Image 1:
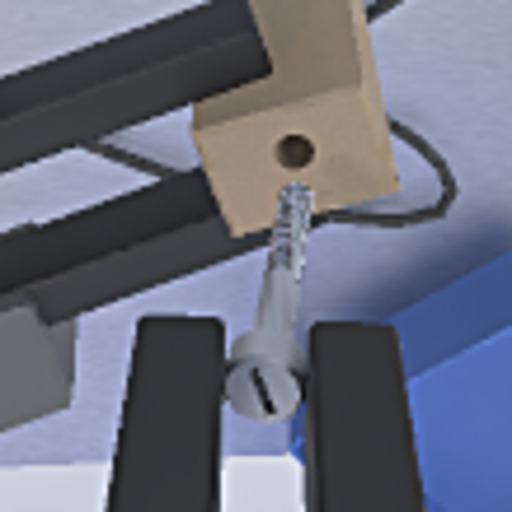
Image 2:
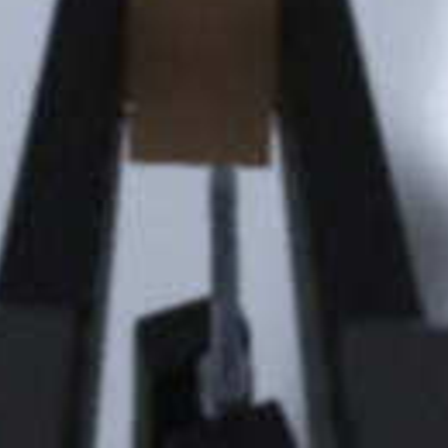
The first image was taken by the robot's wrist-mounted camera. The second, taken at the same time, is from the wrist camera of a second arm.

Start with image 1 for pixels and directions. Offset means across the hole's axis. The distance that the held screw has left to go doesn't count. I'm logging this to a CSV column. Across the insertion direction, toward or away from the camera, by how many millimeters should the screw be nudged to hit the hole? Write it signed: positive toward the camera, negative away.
-2

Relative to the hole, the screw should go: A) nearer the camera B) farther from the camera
B

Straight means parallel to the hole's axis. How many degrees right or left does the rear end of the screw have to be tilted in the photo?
6.7° right.

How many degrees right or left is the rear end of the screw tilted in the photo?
6.7° left.
